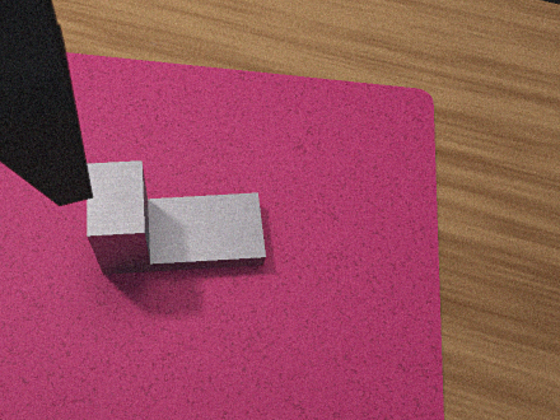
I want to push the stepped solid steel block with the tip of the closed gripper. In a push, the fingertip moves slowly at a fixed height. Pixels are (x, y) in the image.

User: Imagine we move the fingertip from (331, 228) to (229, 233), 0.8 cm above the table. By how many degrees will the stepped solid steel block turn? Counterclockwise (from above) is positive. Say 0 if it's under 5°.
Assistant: 0
